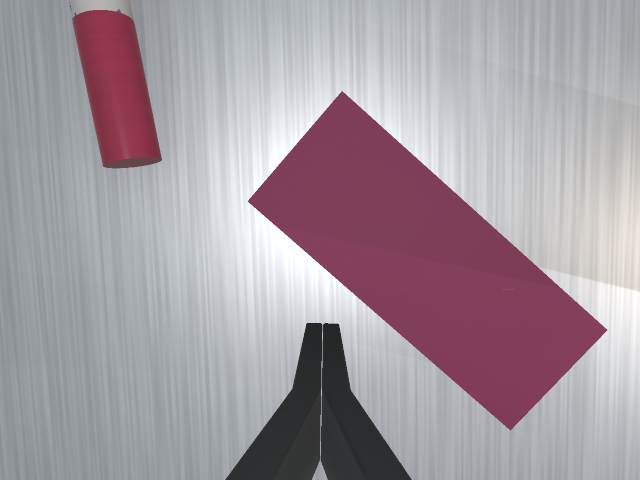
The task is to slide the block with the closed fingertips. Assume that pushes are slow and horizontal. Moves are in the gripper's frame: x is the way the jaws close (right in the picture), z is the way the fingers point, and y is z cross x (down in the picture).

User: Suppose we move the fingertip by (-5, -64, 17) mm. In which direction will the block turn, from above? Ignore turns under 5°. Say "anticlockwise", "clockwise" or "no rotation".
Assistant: clockwise

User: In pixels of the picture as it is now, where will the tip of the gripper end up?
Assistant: (308, 140)

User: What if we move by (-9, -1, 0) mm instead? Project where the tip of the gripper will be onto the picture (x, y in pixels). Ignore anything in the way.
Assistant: (294, 351)

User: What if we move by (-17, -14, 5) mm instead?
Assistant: (268, 308)
